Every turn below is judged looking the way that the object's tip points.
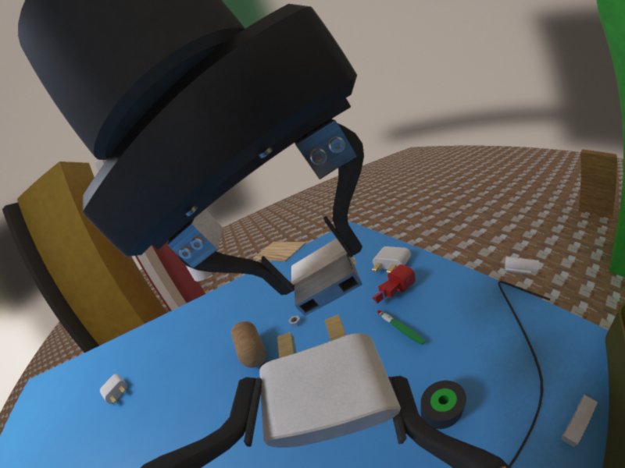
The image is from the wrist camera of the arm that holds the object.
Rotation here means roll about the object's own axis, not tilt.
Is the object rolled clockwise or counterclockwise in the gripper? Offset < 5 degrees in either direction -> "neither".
Counterclockwise
